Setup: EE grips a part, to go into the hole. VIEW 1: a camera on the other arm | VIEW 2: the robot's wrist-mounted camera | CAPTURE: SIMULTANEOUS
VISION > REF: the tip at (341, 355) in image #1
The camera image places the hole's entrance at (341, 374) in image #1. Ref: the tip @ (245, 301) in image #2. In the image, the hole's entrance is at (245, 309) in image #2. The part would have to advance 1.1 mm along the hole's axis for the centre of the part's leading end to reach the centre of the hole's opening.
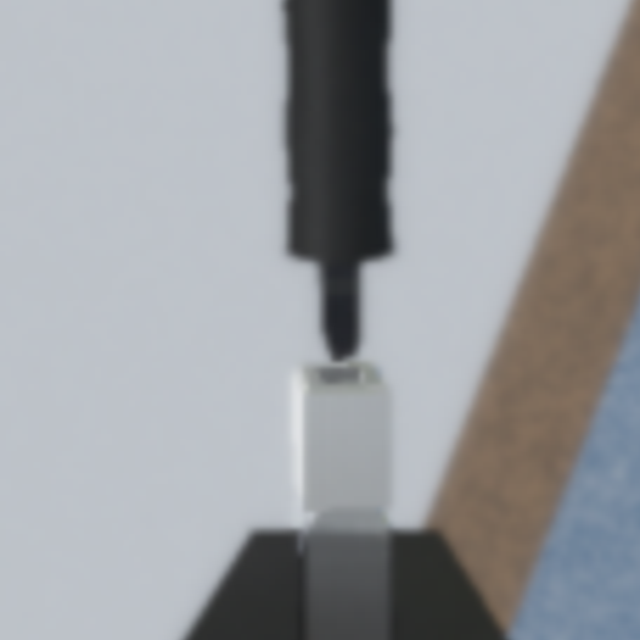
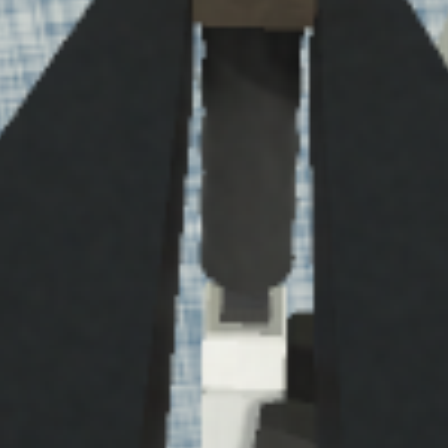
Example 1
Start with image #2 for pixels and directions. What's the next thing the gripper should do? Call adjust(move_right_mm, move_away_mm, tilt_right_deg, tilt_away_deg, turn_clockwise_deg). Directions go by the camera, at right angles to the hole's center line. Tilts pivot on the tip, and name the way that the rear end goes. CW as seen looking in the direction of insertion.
adjust(0.0, 0.0, 0, 0, 0)
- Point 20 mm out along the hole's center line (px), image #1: (337, 29)
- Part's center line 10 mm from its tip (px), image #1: (339, 184)
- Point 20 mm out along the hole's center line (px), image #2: (249, 154)
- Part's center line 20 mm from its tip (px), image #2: (249, 144)
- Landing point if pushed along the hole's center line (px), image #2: (245, 309)
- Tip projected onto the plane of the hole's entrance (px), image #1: (341, 374)
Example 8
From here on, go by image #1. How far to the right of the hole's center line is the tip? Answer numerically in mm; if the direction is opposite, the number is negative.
0.0
